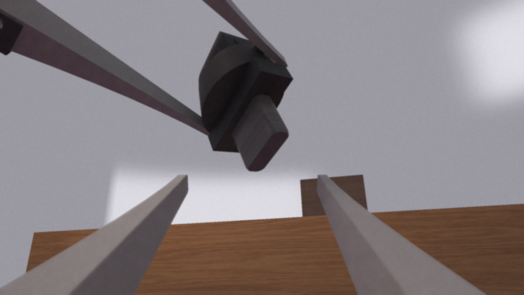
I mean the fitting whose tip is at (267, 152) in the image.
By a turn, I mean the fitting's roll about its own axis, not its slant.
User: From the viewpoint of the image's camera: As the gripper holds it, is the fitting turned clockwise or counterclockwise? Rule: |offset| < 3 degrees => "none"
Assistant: Counterclockwise

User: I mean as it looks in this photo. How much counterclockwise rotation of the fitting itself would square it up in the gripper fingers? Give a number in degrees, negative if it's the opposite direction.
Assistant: -16
